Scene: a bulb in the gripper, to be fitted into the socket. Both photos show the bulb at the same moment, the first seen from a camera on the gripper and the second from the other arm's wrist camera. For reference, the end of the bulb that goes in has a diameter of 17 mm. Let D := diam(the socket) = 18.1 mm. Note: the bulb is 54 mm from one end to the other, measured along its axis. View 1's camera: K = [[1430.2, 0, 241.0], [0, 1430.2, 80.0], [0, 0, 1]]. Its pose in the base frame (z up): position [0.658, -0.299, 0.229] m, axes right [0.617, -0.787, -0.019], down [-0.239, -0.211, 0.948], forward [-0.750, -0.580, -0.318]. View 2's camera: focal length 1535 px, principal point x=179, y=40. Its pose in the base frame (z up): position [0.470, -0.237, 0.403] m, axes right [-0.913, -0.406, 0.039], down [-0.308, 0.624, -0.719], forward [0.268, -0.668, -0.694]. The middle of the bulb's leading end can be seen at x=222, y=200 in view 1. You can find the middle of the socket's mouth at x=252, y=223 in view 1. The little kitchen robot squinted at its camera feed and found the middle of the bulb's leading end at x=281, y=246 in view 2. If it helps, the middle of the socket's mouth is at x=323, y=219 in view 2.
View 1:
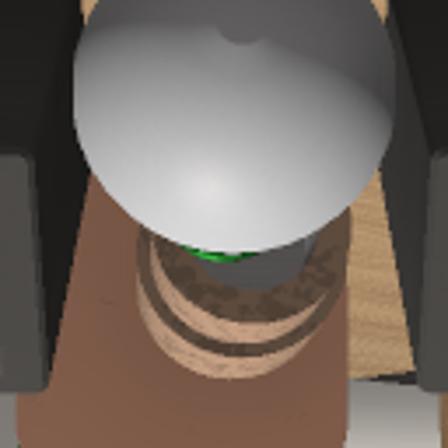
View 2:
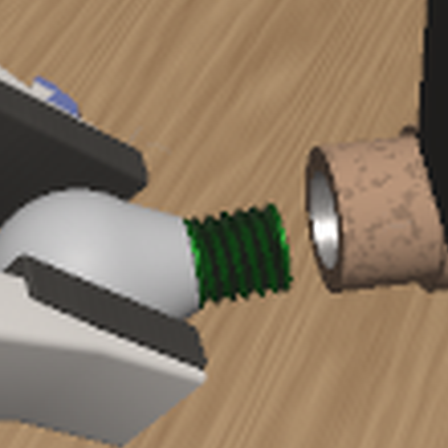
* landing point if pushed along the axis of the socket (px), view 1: x=218, y=216
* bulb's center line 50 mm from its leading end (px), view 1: x=240, y=38
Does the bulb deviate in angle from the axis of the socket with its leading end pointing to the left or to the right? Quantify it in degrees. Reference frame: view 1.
right, 1.4°
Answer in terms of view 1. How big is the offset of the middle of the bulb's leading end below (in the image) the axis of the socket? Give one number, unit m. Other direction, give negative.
-0.001
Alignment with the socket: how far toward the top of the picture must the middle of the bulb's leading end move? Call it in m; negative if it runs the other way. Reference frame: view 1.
-0.001
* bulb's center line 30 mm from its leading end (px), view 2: x=117, y=277
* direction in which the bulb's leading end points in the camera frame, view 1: [-0.05, 0.39, 0.92]
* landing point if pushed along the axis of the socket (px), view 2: x=329, y=241
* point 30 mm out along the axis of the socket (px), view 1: x=272, y=164
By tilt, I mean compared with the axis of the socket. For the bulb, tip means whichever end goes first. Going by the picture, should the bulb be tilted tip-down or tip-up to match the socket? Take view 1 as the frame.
tip-up
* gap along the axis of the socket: 0.009 m
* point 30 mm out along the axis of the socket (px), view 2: x=162, y=238
